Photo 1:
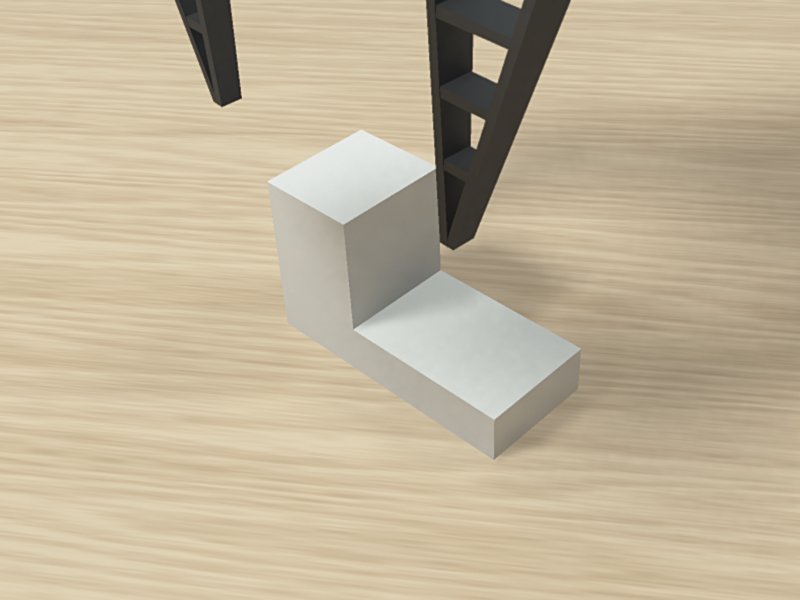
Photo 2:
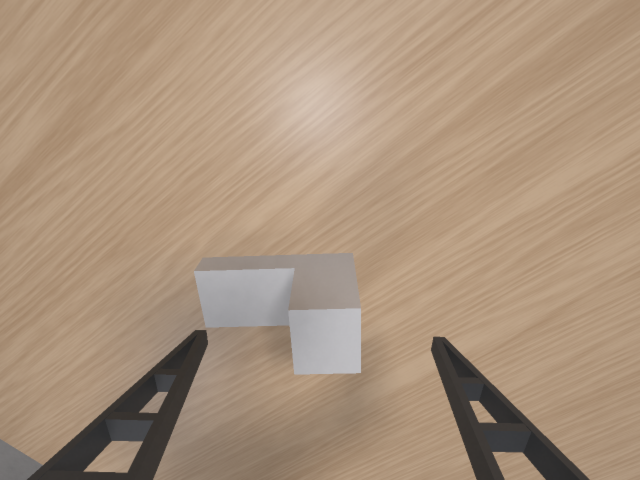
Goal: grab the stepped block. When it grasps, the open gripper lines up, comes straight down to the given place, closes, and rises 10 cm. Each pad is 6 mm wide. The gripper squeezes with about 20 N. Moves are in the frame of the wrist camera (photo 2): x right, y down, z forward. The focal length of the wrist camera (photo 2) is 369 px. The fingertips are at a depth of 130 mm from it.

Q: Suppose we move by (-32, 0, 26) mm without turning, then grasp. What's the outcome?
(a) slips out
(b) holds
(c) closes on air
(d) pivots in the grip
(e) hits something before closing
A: e

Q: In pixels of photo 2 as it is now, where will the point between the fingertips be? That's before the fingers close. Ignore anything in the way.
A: (244, 322)
